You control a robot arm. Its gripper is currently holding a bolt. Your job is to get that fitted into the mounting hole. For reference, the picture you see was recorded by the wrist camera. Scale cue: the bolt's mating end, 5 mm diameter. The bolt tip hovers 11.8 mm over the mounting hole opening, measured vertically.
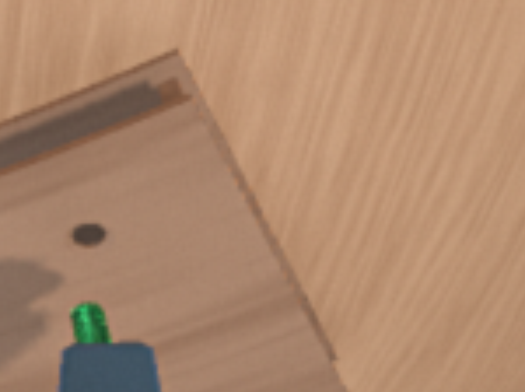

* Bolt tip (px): (87, 313)
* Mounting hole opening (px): (89, 239)
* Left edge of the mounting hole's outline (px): (71, 240)
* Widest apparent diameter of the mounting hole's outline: 35 px
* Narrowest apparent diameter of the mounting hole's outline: 24 px
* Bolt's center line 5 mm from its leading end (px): (92, 336)
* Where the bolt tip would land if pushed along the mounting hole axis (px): (83, 257)
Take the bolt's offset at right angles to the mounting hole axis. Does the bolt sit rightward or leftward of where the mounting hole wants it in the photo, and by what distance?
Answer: Leftward, 1 mm
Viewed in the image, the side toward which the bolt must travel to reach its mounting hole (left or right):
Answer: Right
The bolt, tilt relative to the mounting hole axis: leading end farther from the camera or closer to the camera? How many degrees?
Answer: Can't tell exactly from this view: probably between 4° farther and 33° farther. A closer look or another angle would help.
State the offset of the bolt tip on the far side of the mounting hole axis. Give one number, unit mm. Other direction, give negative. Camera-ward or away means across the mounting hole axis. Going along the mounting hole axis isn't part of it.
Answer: 4
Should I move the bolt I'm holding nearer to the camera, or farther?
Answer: I should move it nearer.
